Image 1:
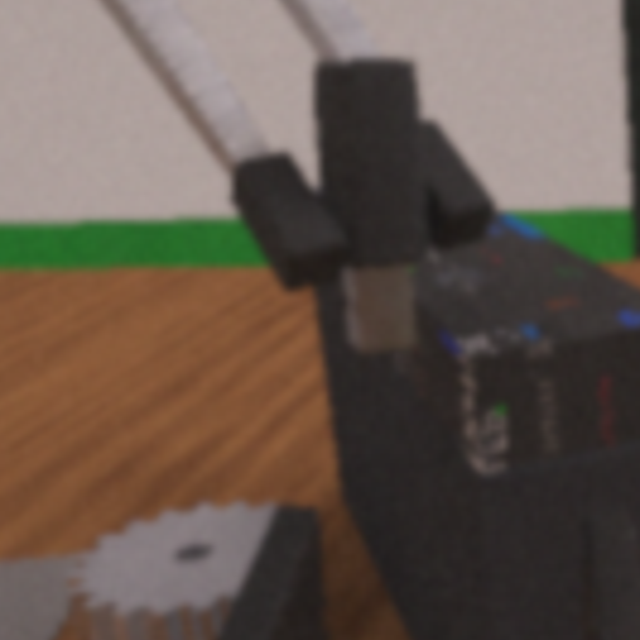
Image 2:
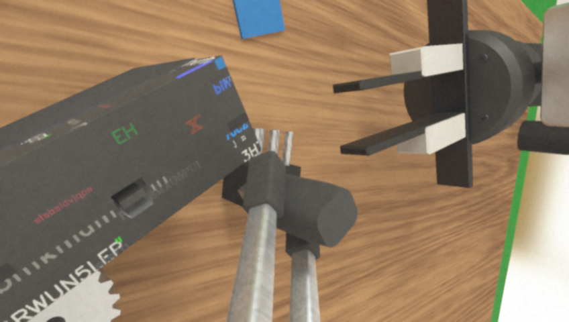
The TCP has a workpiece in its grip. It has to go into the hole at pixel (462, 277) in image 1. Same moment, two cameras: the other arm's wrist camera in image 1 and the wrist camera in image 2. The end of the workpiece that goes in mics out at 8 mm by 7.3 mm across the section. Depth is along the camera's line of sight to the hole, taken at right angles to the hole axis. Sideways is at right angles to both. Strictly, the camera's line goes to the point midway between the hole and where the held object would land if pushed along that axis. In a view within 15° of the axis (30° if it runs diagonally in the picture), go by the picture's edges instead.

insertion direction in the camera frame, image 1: [0.07, 0.95, 0.31]
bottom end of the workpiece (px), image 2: [251, 191]
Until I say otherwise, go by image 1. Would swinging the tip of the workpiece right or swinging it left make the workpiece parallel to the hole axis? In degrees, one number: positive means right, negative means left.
3
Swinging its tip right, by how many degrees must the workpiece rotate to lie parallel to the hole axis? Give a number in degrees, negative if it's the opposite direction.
3
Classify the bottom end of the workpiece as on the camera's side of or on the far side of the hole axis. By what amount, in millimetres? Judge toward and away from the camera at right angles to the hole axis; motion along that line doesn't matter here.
camera's side, 33 mm
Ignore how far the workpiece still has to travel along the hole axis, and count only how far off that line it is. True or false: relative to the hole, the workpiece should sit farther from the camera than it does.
True
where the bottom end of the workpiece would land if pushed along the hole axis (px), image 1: [381, 346]
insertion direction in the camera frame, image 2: [-0.65, -0.15, 0.74]
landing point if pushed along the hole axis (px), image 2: [250, 191]
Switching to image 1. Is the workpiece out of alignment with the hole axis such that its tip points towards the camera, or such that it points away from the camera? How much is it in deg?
towards, 1°
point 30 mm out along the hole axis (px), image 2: [186, 237]
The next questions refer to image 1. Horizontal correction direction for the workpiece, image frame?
right
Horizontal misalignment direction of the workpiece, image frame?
left
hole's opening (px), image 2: [134, 199]
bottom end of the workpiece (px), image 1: [380, 343]
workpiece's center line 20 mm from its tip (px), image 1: [372, 195]
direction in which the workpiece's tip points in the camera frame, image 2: [-0.64, -0.11, 0.76]
